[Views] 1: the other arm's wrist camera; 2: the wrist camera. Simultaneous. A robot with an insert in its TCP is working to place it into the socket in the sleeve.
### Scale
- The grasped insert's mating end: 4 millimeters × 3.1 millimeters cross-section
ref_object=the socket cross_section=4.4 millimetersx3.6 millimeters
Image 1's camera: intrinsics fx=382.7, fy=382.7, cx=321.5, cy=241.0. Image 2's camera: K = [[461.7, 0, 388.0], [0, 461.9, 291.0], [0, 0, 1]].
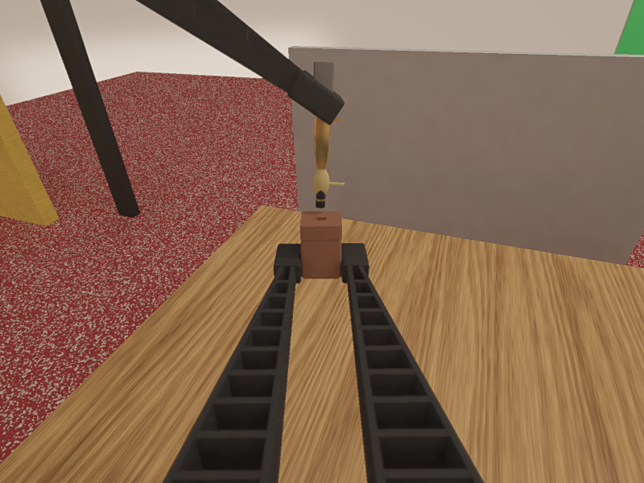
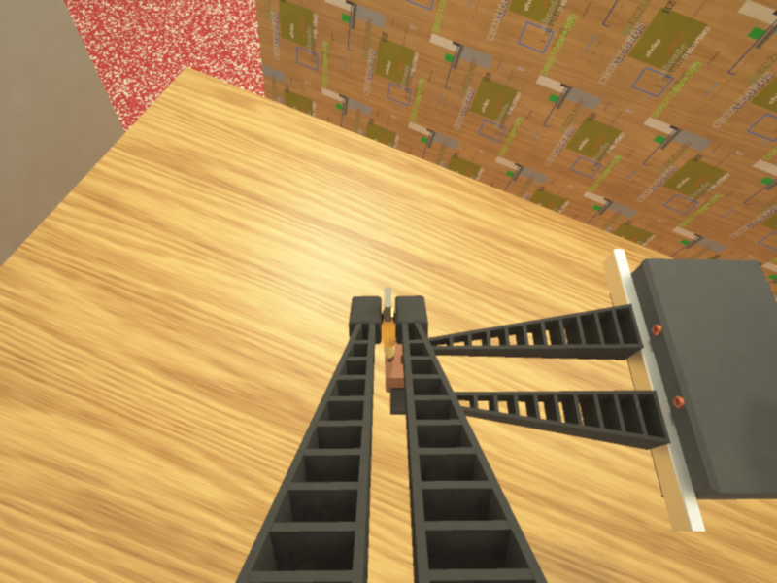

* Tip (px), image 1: x=320, y=206
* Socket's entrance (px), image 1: x=321, y=218
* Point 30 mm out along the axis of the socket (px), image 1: x=320, y=142
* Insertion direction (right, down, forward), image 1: [0.00, 0.91, 0.42]
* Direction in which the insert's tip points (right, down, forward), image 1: [-0.03, 0.91, 0.42]
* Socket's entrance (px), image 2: x=403, y=359
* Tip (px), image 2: x=389, y=358
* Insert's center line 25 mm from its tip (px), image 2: x=388, y=333
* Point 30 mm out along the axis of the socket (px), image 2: x=405, y=332
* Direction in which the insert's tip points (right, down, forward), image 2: [0.01, 0.49, 0.87]
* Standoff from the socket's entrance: 2.8 mm
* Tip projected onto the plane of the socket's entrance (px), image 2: x=389, y=360
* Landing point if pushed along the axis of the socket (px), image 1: x=320, y=213
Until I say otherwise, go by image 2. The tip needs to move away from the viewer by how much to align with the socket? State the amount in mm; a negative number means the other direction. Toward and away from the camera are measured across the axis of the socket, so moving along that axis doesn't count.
0.6
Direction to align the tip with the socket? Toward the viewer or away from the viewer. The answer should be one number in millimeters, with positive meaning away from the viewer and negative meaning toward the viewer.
0.6
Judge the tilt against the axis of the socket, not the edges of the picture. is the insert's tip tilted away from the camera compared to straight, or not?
no
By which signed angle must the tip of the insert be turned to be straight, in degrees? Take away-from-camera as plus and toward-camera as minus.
+2°
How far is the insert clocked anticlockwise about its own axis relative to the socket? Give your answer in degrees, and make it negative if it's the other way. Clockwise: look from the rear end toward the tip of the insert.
0
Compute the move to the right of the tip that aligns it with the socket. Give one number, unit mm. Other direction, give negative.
6.1
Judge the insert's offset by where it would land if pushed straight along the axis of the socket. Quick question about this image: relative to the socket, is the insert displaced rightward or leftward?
It's displaced leftward.
